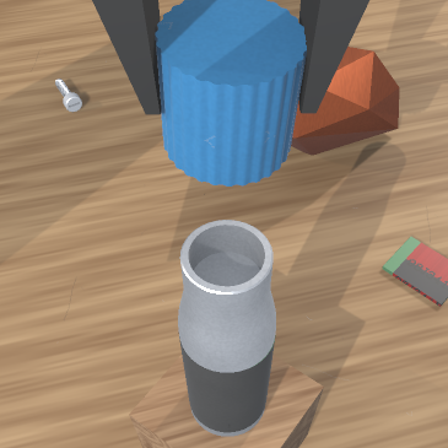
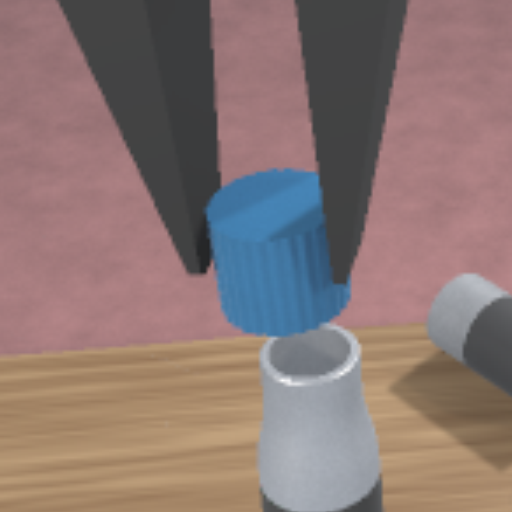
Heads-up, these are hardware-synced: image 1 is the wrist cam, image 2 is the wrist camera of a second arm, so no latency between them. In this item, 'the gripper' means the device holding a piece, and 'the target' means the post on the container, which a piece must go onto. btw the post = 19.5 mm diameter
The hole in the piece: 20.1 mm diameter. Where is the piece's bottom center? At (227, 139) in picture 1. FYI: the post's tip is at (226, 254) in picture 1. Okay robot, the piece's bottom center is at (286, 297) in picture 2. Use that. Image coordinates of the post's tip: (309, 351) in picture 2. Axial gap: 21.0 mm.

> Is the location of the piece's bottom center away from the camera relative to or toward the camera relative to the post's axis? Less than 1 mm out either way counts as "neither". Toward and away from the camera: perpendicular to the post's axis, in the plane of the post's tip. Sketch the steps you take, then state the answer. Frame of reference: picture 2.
Picture 2: bottom at (286, 297), post at (309, 351)
Picture 1: bottom at (227, 139), post at (226, 254)
Let g be the gap along the axis, d the offset away from picture 2's camera, and s the offset to the right in picture 2
s ≈ -3.3 mm
In picture 2 it looks 10.3 mm out along the axis: 0.79 g + 0.62 d = 10.3
In picture 1 it looks 21.2 mm out along the axis: 0.61 g - 0.76 d - 0.23 s = 21.2
Solving: g = 20.9 mm, d = -10.1 mm
So: Toward

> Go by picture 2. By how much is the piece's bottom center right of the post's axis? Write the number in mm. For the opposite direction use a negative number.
-3.3

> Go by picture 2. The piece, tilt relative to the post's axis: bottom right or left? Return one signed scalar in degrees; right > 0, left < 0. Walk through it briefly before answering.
Bottom at (286, 297)
20 mm back along its center line: (273, 205)
If it were straight, that would be at (278, 205)
The difference has a component of 4.4 px left
At about 5.76 px/mm, that's 4.4 / 5.76 = 0.8 mm
Its back end leans asin(0.8 / 20) = 2° that way, so its bottom points right
So: 2

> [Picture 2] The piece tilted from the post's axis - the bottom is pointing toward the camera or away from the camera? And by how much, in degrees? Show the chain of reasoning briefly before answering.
If it were straight, the piece would be seen about 54° from end-on
It's seen about 54° from end-on
Its back end leans 54 - 54 = 0°
So: 0°
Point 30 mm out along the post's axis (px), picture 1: (225, 141)
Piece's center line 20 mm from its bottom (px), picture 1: (231, 38)
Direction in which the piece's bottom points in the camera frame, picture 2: [0.03, 0.86, 0.50]
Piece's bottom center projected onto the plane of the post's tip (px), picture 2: (295, 386)
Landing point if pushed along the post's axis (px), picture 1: (227, 215)

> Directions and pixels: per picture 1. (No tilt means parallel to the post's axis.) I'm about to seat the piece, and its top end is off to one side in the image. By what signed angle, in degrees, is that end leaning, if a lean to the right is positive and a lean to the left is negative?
2°

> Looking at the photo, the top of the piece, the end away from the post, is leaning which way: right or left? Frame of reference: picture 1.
right
